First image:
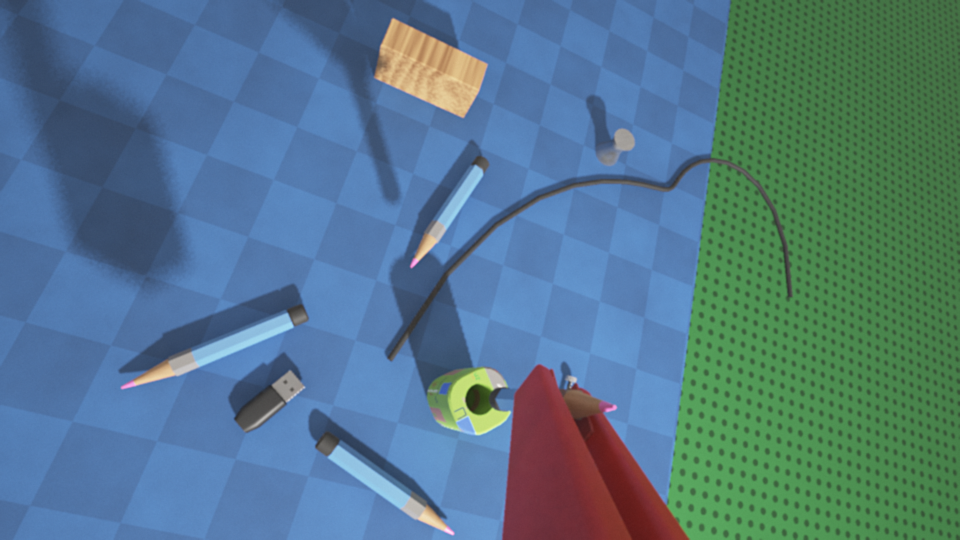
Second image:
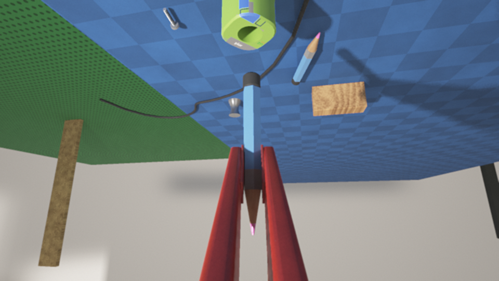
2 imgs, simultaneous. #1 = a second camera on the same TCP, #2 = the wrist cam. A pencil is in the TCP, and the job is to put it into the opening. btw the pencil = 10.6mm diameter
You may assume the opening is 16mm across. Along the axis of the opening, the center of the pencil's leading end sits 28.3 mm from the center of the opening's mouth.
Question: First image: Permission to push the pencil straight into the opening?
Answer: Yes. It's lined up and straight, so slide it straight in.
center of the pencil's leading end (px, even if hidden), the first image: (499, 399)
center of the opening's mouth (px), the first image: (479, 399)
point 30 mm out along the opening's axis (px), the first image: (501, 400)
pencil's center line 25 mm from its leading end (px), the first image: (521, 400)
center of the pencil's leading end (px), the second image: (251, 75)
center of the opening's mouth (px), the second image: (250, 34)
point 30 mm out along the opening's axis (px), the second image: (250, 77)
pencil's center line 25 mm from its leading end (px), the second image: (251, 114)
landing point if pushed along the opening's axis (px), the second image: (251, 35)
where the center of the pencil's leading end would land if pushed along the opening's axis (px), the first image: (479, 397)
